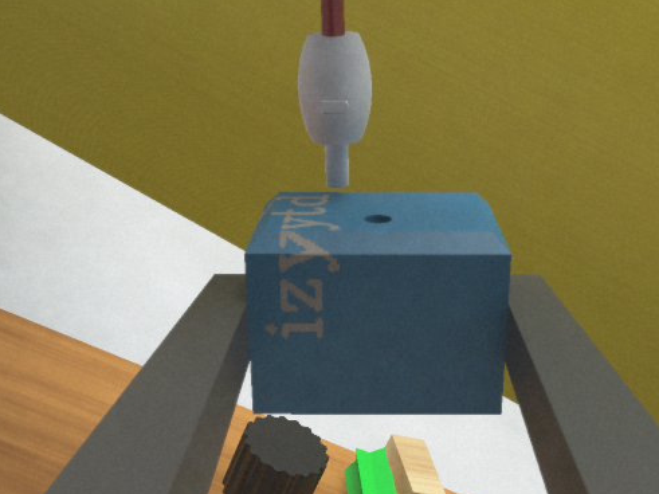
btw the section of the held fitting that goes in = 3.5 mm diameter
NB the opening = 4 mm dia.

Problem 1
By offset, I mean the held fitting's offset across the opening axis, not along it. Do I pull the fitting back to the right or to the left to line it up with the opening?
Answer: right
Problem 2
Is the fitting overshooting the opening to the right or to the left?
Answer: left
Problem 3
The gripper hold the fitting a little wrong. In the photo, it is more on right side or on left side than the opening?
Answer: Left side
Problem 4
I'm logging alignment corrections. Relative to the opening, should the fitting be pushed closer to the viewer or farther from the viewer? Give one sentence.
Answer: It should be pushed closer to the viewer.
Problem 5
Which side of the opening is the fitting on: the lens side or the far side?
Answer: the far side
